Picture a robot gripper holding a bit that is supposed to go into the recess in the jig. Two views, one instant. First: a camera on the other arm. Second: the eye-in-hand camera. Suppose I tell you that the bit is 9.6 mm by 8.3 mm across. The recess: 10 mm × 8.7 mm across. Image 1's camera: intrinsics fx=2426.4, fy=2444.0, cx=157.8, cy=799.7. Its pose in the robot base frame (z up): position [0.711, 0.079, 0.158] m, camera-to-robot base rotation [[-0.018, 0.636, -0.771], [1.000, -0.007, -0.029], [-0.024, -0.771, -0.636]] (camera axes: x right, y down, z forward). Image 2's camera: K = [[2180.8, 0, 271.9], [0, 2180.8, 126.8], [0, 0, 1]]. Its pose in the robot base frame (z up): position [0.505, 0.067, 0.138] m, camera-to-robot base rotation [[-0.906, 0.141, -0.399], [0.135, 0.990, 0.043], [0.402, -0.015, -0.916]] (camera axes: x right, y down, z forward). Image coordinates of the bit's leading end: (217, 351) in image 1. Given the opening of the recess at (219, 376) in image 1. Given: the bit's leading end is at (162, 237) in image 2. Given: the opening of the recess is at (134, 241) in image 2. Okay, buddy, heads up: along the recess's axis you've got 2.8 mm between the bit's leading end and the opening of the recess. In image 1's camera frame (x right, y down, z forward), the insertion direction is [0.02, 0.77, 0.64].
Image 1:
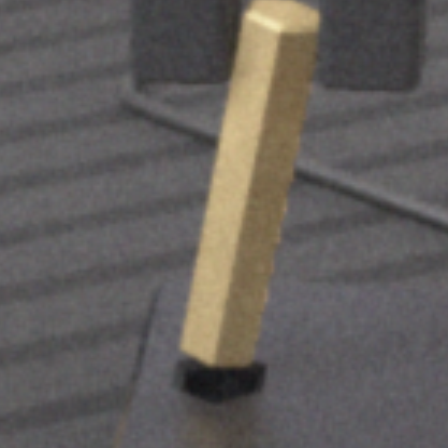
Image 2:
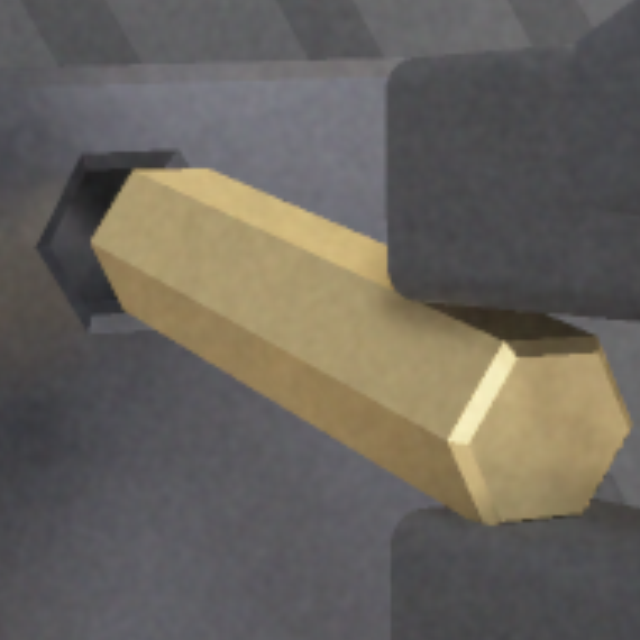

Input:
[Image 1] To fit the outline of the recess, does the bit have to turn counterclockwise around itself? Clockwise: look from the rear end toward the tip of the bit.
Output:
yes
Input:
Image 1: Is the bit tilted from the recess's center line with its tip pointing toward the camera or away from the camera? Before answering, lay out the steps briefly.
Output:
If it were straight, the bit would be seen about 61° from end-on
It's seen about 64° from end-on
Its rear end leans 64 - 61 = 3° away from the camera, so its tip points toward the camera
Answer: toward
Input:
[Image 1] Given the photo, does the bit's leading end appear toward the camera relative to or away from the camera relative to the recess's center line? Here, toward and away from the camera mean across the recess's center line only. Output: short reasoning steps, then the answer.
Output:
Image 1: tip at (217, 351), recess at (219, 376)
Image 2: tip at (162, 237), recess at (134, 241)
Let g be the gap along the axis, d the offset away from image 1's camera, and s the offset to the right in image 1
s ≈ -0.2 mm
In image 1 it looks 2.8 mm out along the axis: 0.87 g + 0.5 d = 2.8
In image 2 it looks 1.6 mm out along the axis: 0.34 g + 0.91 d + 0.24 s = 1.6
Solving: g = 2.8 mm, d = 0.8 mm
Answer: away
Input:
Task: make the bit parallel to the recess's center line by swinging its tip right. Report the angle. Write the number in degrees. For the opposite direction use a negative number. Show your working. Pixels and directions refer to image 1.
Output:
Tip at (217, 351)
30 mm back along its center line: (267, 102)
If it were straight, that would be at (215, 103)
The difference has a component of 52.9 px right
At about 9.24 px/mm, that's 52.9 / 9.24 = 5.7 mm
Its rear end leans asin(5.7 / 30) = 11° that way, so its tip points left
Answer: +11
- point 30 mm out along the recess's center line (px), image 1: (217, 131)
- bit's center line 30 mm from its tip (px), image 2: (428, 374)
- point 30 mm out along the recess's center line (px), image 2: (353, 262)
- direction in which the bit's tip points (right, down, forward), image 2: [-0.46, -0.17, 0.87]
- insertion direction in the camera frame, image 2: [-0.40, 0.01, 0.92]
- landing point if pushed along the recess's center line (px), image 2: (145, 235)
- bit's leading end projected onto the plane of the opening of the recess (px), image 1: (217, 373)
